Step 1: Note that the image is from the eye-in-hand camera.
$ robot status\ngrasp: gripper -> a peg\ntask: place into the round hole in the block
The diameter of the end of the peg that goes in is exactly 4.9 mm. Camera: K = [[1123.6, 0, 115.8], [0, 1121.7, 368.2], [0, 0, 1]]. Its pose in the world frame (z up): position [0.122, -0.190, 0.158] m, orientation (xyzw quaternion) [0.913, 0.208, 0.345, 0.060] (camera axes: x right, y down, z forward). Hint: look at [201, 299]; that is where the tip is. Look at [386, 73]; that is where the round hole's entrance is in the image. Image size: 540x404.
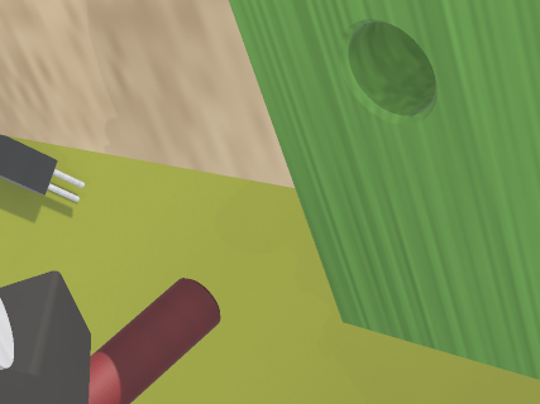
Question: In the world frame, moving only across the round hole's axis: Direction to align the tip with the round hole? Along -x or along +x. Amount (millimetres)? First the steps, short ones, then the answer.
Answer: Move toward the bottom of the picture ≈ -3.3 mm, along [0.71, -0.40, 0.58]
Move to the far side ≈ -27.4 mm, along [0.50, -0.28, -0.82]
x: -3.3 × 0.71 + -27.4 × 0.5 = -16.0 mm
=> -x, 16.0 mm

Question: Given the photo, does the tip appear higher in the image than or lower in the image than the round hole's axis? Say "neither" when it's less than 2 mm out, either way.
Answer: Lower

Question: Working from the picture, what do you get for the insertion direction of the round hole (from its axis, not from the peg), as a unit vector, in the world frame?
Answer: [0.49, 0.87, 0.00]

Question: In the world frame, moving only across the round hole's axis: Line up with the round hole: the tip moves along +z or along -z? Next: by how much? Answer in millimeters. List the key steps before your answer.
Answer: Move toward the bottom of the picture ≈ -3.3 mm, along [0.71, -0.40, 0.58]
Move to the far side ≈ -27.4 mm, along [0.50, -0.28, -0.82]
z: -3.3 × 0.58 + -27.4 × -0.82 = 20.6 mm
=> +z, 20.6 mm

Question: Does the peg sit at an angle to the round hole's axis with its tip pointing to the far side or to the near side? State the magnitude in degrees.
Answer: Near side, 1 deg

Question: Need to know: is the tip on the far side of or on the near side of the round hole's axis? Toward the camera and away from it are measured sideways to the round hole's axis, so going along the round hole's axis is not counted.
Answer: Far side

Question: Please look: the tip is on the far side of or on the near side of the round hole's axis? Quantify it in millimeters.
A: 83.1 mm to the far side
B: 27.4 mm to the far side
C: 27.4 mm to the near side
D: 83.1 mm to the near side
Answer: B

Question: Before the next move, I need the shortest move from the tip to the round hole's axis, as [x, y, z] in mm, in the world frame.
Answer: [-16.1, 9.1, 20.4]

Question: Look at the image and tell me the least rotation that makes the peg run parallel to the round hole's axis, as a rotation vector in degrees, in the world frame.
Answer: [0, 0, 0]
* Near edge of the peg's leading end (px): [211, 290]
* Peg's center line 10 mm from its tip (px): [115, 375]
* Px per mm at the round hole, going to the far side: 11.2
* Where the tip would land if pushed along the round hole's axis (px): [249, 256]
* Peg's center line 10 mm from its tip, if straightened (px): [115, 375]
